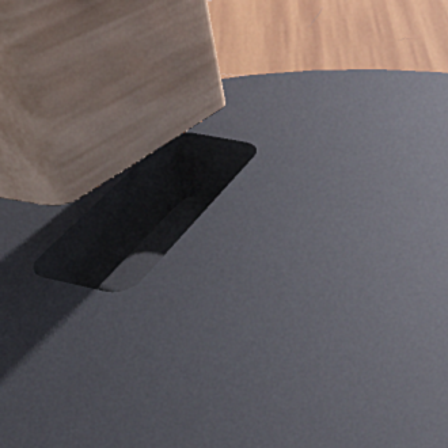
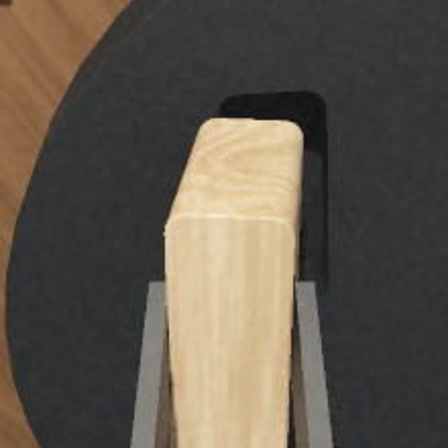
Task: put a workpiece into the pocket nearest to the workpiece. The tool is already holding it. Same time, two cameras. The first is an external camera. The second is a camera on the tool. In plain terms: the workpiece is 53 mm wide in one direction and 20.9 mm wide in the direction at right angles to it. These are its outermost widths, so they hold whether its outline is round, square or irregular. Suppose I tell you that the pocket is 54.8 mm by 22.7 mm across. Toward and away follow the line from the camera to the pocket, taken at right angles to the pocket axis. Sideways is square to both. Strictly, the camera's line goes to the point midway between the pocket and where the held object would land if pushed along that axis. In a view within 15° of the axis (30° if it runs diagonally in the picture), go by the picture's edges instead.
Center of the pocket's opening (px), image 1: (153, 203)
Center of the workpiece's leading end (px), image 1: (113, 145)
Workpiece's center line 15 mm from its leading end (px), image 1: (95, 70)
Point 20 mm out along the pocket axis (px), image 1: (131, 116)
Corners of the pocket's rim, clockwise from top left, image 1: (22, 272), (174, 129), (264, 145), (126, 296)
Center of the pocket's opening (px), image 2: (276, 206)
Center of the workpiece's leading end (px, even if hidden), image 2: (249, 238)
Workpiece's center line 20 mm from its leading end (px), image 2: (240, 286)
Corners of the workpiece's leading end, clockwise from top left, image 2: (200, 118), (301, 122), (293, 346), (202, 341)
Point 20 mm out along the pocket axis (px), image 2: (279, 259)
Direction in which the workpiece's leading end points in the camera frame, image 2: [0.09, -0.45, 0.89]
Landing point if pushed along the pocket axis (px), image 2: (248, 207)
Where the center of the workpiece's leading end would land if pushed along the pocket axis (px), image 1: (128, 198)
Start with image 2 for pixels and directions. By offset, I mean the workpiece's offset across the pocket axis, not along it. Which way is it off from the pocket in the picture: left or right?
Left
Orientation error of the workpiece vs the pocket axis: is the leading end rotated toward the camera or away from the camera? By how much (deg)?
7 degrees away
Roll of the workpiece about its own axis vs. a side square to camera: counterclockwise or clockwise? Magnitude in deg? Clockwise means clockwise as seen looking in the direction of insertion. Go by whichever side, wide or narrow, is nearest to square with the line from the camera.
8 degrees counterclockwise
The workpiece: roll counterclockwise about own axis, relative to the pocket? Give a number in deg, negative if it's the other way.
-3
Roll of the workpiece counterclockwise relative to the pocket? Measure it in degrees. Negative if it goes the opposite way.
-3
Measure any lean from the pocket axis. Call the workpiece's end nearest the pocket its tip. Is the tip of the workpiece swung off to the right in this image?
Yes.
